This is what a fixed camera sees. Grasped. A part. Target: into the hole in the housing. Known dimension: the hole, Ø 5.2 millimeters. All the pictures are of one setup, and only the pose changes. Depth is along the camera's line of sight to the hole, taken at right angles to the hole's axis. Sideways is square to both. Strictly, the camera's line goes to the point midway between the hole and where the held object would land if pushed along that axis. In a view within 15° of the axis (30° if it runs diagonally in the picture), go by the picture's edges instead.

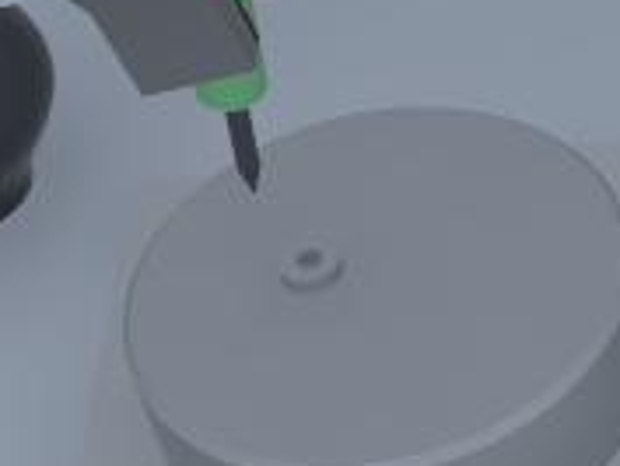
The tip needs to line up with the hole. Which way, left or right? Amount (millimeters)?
6.2 mm right

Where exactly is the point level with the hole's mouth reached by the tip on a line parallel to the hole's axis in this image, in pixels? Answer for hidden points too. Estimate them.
[277, 263]

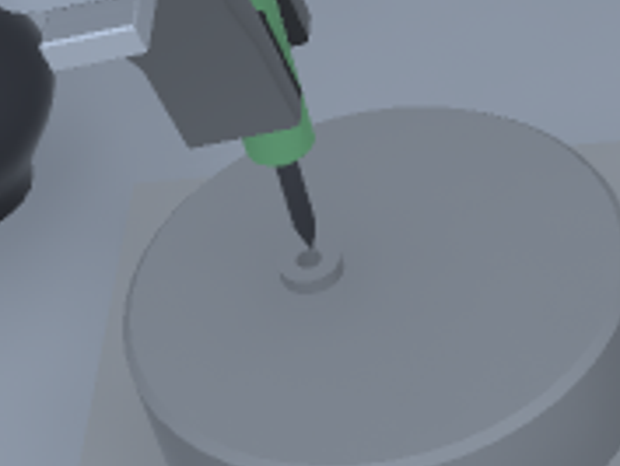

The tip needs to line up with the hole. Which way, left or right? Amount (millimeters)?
1.2 mm left

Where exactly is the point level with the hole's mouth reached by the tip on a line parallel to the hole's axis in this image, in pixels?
[314, 258]

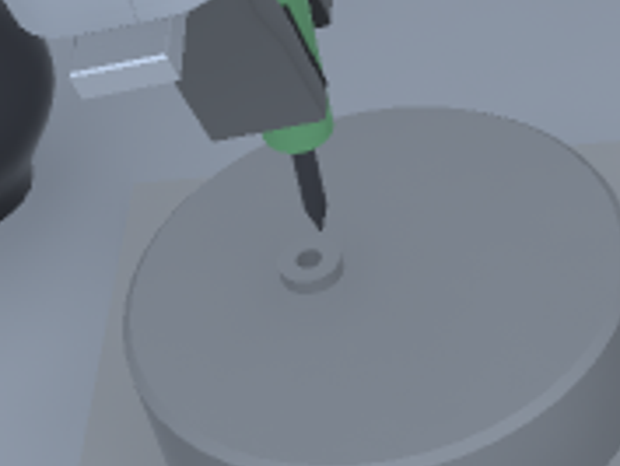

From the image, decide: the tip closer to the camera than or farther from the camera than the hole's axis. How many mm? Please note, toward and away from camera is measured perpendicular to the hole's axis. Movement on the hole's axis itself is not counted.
6.3 mm closer

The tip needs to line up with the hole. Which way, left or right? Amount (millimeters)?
3.9 mm left

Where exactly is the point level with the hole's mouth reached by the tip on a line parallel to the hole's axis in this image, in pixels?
[334, 274]

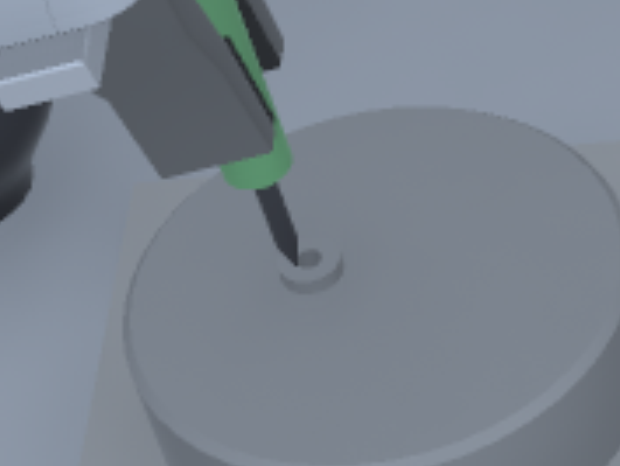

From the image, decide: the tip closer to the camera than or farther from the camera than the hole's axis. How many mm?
6.9 mm closer

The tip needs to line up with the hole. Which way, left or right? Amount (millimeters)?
2.7 mm right

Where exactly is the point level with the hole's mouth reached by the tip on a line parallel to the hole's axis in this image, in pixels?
[302, 285]

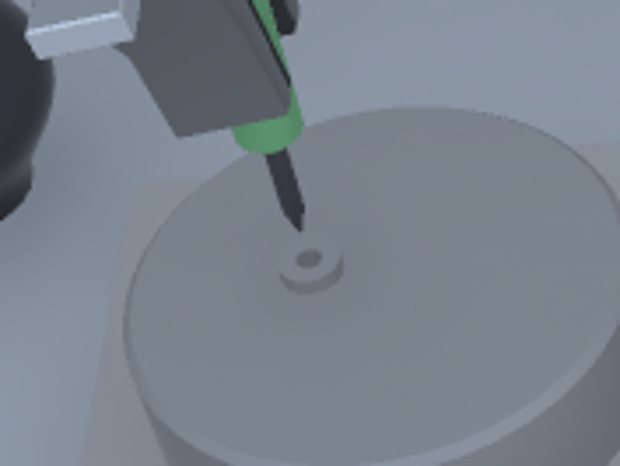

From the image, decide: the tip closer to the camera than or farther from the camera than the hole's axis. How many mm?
0.0 mm

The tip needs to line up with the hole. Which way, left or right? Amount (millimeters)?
0.0 mm

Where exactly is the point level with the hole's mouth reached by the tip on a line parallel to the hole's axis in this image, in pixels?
[308, 258]

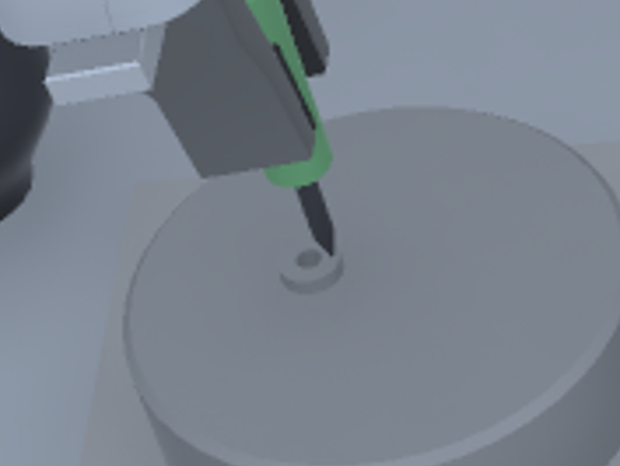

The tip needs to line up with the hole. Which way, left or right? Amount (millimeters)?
4.5 mm left

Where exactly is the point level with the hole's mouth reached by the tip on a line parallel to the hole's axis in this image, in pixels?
[332, 256]
